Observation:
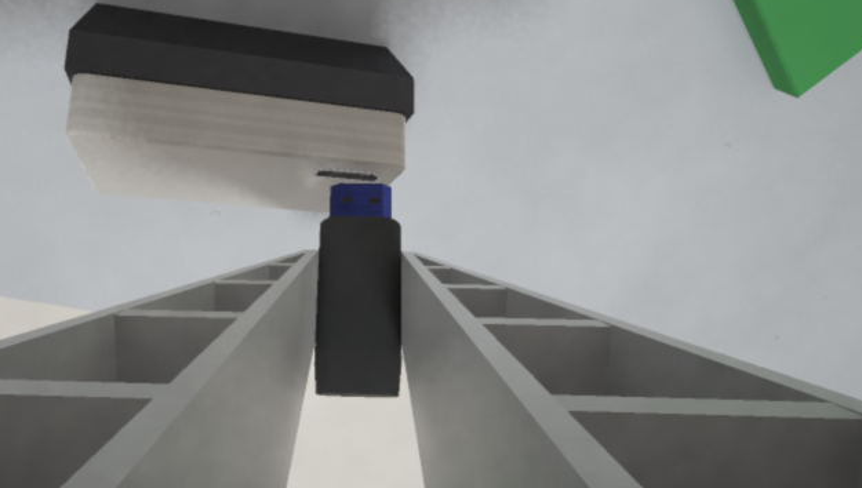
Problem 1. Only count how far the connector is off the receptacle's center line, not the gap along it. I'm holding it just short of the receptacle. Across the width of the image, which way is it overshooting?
To the right.

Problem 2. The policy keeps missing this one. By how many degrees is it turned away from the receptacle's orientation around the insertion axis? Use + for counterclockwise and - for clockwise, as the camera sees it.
15.4°

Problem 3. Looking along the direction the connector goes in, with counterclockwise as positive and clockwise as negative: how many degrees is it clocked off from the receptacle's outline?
15.4°

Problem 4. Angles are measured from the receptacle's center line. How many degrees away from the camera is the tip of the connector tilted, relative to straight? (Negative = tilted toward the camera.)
5.7°

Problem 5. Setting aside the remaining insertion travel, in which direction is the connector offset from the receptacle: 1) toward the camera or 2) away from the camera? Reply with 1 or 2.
1

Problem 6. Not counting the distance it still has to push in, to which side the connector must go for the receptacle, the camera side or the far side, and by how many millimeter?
To the far side, 2.3 mm.

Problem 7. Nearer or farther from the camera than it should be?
nearer
